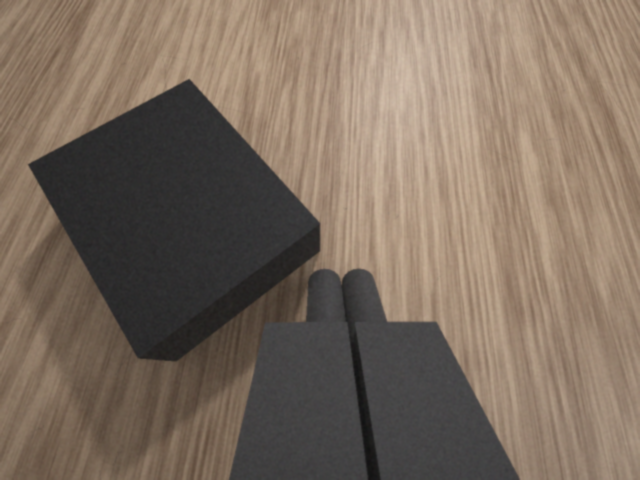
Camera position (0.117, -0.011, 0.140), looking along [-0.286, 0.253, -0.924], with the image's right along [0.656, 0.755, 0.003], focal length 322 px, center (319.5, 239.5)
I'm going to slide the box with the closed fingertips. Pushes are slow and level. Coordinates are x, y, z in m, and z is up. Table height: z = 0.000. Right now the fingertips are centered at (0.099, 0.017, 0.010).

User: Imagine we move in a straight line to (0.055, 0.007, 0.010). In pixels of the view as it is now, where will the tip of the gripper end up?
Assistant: (259, 229)

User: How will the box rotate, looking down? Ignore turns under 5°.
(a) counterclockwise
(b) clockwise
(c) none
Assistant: a
